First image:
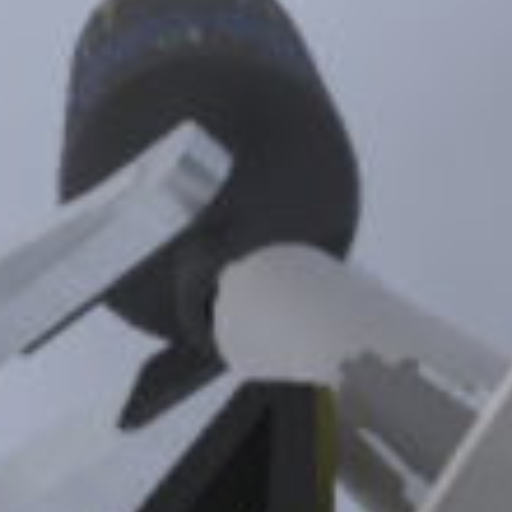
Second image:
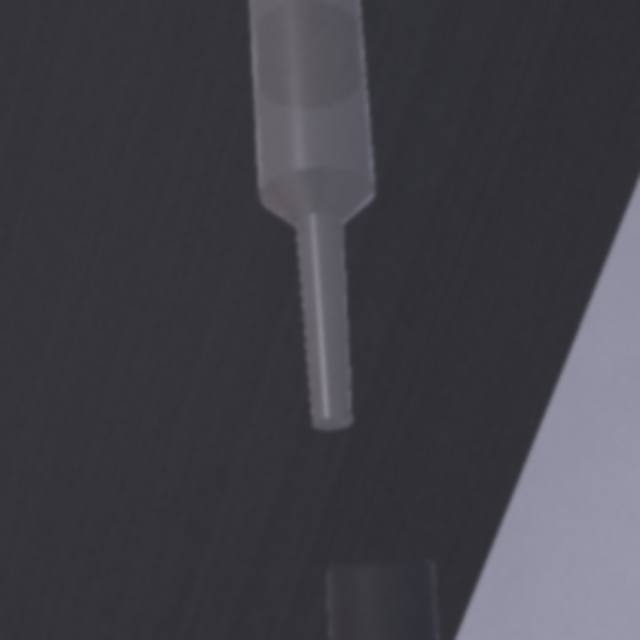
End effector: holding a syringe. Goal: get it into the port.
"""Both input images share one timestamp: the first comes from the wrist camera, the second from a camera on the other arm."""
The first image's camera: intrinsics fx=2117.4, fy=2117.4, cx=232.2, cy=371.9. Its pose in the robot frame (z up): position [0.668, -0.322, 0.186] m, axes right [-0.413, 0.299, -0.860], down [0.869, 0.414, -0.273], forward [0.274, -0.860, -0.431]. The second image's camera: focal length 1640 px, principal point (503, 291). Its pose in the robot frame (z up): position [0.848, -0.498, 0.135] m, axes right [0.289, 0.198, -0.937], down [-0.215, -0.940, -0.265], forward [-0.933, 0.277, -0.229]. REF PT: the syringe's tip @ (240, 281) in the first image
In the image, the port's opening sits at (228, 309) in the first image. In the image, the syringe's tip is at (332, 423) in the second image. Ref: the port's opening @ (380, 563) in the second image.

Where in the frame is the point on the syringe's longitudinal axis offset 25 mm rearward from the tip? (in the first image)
(293, 323)
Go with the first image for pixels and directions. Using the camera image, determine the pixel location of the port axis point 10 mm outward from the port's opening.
(234, 345)
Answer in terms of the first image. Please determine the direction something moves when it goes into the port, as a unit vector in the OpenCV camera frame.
[-0.05, -0.32, 0.94]
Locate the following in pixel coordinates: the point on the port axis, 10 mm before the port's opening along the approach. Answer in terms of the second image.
(374, 442)
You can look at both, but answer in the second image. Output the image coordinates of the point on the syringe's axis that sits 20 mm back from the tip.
(318, 215)
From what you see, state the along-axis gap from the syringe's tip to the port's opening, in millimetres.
12 mm
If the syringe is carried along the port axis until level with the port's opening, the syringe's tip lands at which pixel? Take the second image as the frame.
(338, 568)
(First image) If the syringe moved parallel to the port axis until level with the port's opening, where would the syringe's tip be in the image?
(232, 240)
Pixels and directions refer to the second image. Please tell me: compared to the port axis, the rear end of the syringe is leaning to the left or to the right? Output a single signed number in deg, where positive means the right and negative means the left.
-1
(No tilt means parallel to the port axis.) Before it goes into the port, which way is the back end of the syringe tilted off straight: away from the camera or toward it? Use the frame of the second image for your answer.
The back end is tilted 11° away from the camera.
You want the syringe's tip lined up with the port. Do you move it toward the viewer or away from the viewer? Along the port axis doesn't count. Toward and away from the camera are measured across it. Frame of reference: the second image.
Toward
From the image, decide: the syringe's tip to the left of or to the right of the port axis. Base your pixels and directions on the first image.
Right
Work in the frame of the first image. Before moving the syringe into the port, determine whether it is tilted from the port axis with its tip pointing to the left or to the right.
Left
